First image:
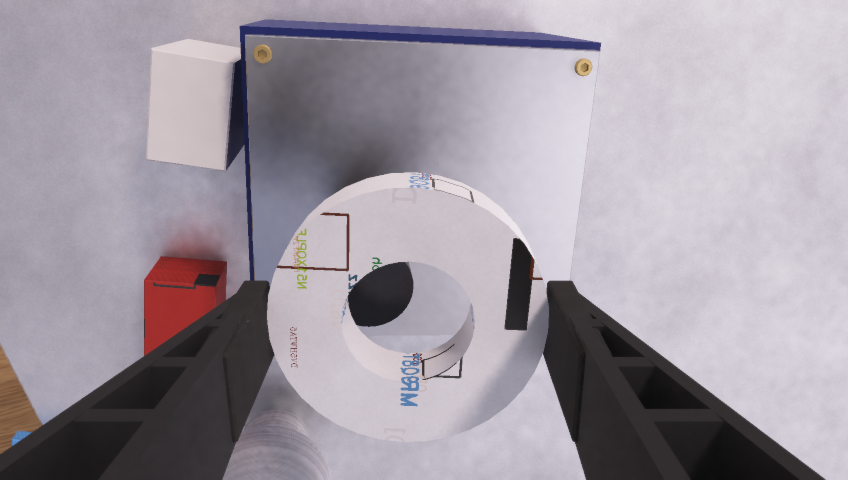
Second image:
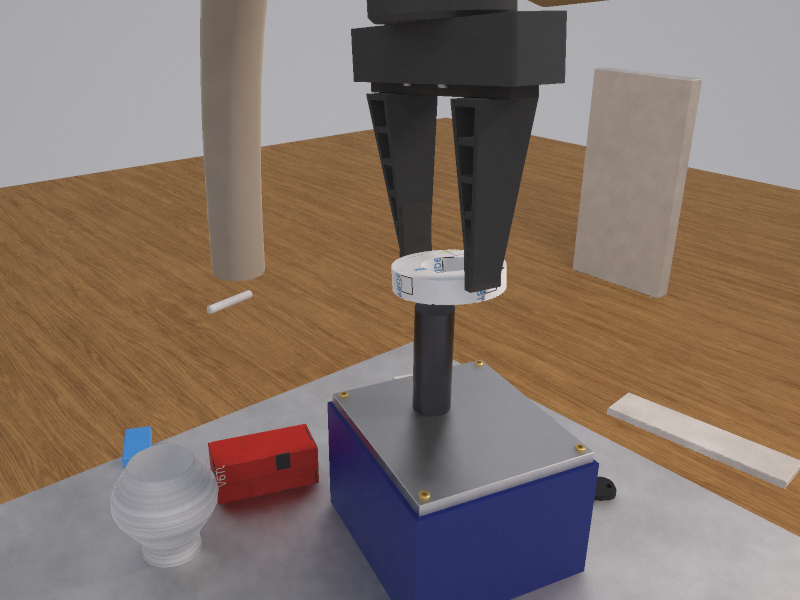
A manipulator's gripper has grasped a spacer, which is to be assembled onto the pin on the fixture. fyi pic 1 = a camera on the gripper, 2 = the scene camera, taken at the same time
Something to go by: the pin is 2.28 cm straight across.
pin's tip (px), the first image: (369, 287)
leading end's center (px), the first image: (409, 298)
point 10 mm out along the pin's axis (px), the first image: (371, 303)
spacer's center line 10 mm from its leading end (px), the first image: (408, 317)
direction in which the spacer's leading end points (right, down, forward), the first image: [0.00, -0.34, 0.94]
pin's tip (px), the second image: (434, 307)
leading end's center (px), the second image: (449, 287)
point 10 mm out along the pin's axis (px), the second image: (435, 290)
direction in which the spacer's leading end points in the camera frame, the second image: [0.04, 0.95, 0.31]
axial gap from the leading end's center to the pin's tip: 15.0 mm
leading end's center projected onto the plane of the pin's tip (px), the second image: (448, 312)
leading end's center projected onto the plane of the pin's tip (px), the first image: (404, 274)
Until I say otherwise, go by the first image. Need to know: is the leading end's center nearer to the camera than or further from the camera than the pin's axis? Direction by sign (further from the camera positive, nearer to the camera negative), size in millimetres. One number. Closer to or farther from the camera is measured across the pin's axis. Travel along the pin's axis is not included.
-2.1
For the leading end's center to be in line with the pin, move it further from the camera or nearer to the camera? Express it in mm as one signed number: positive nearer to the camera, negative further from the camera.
-2.1
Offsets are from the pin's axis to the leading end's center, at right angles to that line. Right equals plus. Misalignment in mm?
9.2 mm
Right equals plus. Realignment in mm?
-9.2 mm
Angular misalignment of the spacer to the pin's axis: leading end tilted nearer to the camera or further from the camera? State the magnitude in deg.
1° further
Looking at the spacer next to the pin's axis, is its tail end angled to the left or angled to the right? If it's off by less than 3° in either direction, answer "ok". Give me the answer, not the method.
left
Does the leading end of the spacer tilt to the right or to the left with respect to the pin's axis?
right
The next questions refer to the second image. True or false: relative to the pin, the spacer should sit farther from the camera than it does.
True
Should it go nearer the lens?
No
